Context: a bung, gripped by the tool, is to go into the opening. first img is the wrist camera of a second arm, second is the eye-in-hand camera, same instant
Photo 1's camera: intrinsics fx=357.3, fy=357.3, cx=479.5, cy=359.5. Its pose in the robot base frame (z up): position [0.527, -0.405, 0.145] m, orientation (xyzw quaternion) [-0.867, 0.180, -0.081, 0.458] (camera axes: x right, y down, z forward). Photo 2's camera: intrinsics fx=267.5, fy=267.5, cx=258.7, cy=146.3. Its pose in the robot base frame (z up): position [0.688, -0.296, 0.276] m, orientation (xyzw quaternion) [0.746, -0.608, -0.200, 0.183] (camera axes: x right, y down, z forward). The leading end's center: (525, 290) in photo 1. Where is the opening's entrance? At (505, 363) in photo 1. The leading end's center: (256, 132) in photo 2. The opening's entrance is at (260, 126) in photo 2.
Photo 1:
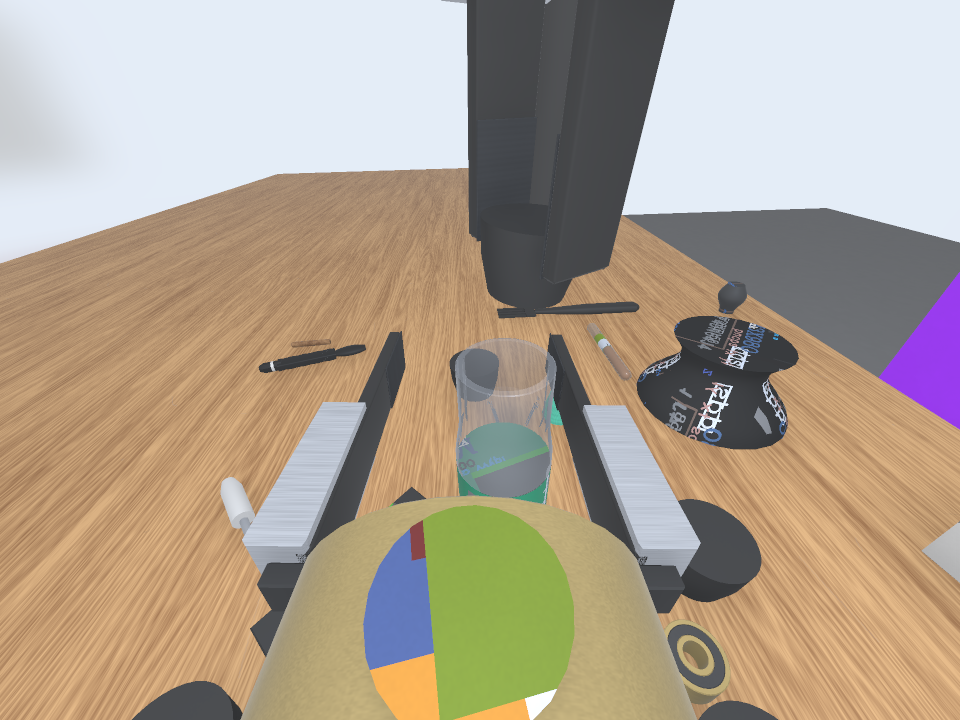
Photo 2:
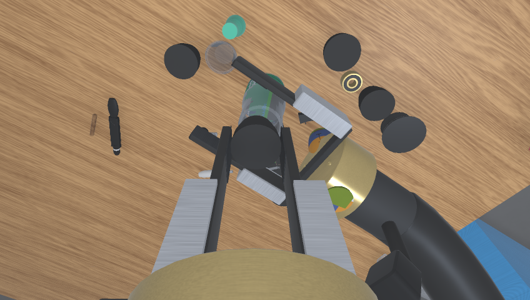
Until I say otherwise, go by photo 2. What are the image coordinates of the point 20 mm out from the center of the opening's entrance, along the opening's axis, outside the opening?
(258, 137)
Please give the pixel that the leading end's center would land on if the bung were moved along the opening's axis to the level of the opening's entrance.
(258, 116)
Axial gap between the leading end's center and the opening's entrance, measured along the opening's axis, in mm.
28.4 mm
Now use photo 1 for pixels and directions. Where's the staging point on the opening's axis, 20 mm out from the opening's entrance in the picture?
(506, 318)
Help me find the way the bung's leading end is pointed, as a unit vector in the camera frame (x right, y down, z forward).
[-0.05, 0.79, 0.61]
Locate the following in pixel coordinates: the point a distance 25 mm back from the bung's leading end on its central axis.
(535, 220)
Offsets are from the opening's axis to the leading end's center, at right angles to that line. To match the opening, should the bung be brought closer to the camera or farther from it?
Closer
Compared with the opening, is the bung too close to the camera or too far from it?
Too far
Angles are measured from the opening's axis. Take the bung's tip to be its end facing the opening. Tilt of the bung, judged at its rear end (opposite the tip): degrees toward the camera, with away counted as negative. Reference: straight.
2°
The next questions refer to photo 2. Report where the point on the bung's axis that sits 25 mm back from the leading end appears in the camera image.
(255, 147)
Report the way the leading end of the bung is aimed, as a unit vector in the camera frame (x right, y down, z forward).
[-0.01, -0.48, 0.88]
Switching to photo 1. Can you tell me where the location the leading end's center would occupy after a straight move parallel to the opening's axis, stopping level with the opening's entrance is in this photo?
(521, 354)
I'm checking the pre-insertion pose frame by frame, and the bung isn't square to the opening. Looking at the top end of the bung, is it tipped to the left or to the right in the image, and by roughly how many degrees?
To the right, about 5°
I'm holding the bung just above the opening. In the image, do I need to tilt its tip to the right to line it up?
Yes
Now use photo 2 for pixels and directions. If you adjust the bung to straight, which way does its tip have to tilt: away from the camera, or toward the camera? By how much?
Toward the camera, 3 degrees
